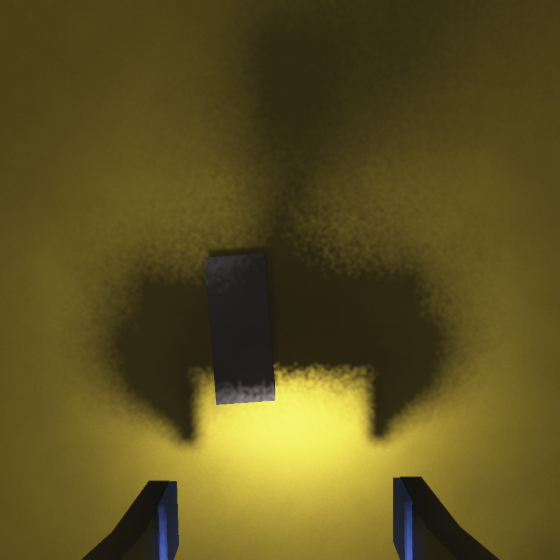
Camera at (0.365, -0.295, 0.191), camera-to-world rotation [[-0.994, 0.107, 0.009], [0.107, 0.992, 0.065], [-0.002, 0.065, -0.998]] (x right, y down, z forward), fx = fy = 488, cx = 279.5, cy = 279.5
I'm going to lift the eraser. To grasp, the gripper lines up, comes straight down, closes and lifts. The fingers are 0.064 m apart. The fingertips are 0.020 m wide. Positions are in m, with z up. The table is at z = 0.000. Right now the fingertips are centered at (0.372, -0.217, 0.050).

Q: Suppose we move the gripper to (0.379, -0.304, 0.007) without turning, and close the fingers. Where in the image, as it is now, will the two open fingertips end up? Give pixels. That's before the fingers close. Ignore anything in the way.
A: (153, 228) and (324, 225)

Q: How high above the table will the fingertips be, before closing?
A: 0.007 m

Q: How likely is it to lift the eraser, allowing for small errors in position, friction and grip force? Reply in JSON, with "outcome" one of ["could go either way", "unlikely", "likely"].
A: {"outcome": "unlikely"}

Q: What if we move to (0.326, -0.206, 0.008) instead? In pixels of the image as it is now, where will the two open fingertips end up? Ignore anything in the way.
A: (322, 468) and (489, 466)

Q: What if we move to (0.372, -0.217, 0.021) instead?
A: (195, 469) and (374, 466)

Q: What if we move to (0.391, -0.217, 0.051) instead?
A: (114, 521) and (329, 517)

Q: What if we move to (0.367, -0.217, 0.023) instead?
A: (208, 470) and (389, 467)

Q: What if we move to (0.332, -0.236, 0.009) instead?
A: (297, 394) and (466, 391)
